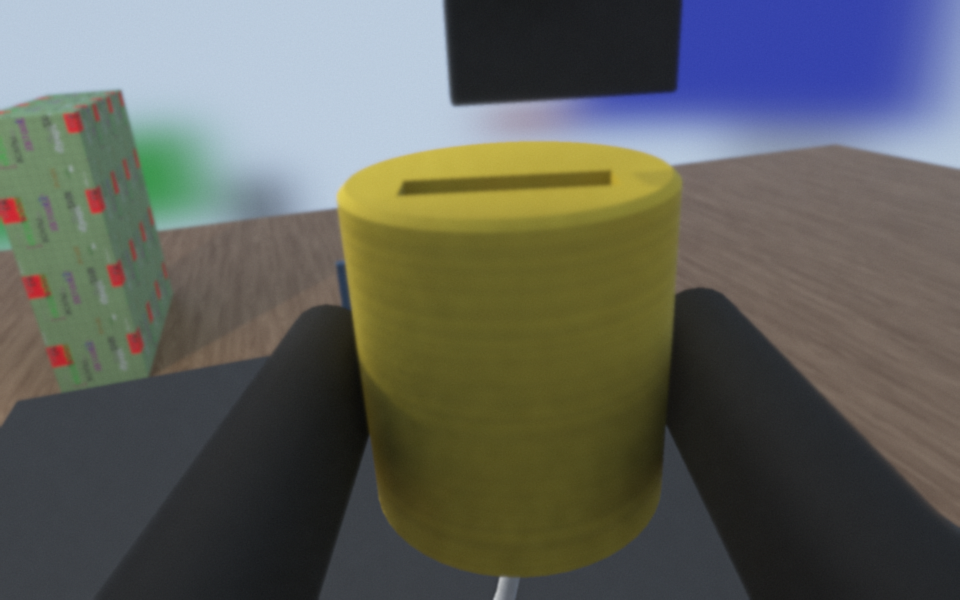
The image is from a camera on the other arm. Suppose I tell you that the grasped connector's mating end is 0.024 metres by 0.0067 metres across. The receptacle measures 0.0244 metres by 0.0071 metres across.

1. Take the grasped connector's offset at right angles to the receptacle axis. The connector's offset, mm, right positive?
6 mm
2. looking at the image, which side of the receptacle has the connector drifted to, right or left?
right
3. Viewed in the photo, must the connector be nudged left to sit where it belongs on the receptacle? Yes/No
Yes
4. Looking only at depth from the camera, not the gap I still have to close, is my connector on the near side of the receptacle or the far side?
It's on the far side.
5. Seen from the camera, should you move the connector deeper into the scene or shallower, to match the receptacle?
Shallower
